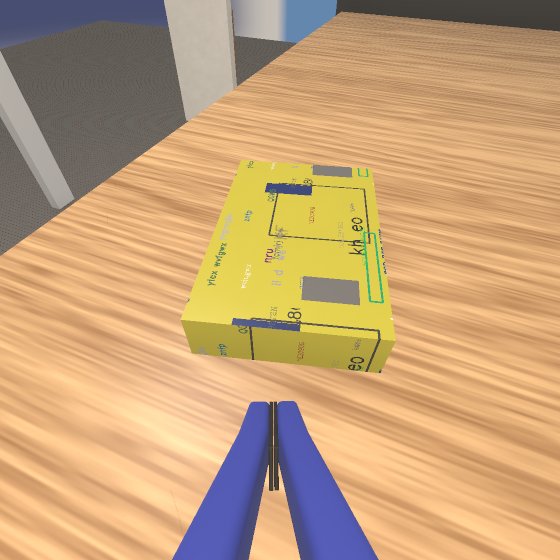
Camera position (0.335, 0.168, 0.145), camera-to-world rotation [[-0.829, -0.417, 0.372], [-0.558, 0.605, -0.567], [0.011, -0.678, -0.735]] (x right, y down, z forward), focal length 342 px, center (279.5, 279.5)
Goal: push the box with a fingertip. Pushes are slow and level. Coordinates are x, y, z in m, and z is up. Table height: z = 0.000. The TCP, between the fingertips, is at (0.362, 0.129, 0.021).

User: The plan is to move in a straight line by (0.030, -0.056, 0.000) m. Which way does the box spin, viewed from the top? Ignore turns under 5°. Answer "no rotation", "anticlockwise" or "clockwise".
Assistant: no rotation
